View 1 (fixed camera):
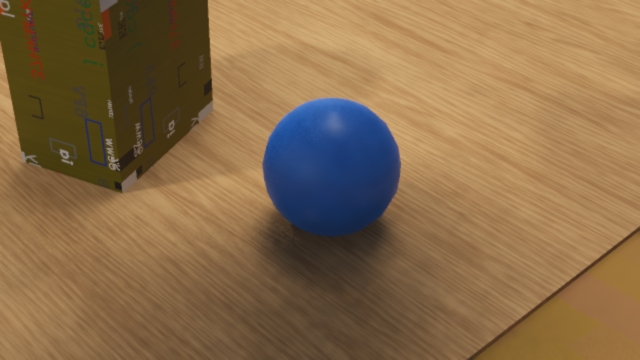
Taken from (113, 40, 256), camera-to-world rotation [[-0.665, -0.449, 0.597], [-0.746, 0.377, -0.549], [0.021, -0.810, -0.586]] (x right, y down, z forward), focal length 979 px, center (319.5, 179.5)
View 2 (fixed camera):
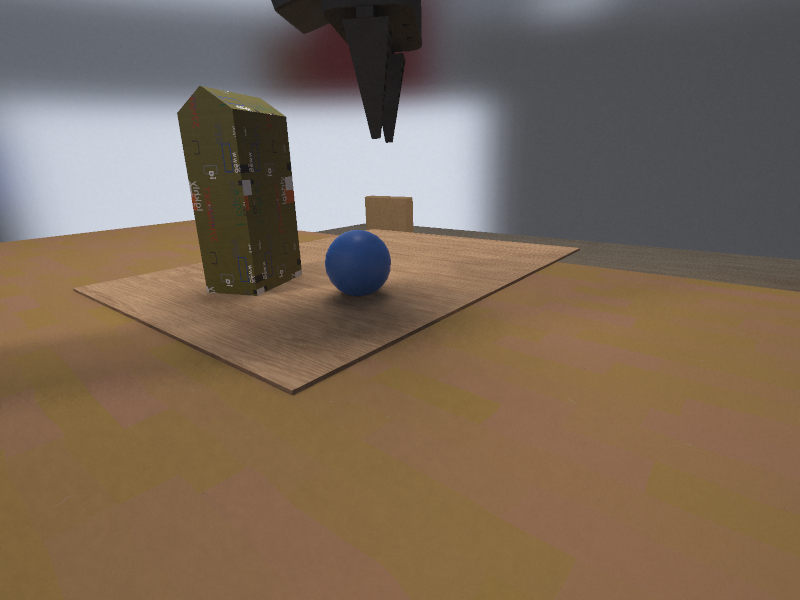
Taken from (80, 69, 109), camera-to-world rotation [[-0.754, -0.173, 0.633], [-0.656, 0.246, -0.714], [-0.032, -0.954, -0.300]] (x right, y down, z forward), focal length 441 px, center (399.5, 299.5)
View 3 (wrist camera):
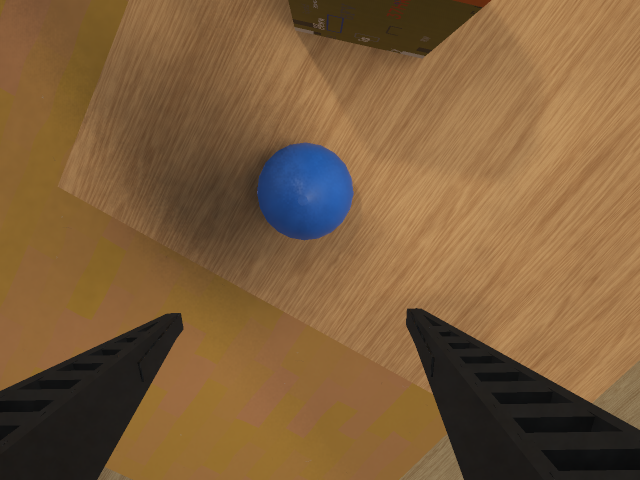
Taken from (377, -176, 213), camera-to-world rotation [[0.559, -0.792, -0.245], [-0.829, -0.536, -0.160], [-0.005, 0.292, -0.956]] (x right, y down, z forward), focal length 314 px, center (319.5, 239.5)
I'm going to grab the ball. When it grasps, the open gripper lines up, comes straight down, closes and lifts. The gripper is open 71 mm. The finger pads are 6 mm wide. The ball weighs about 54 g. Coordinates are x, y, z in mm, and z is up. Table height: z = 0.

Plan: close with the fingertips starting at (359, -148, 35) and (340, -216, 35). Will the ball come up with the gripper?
Yes.
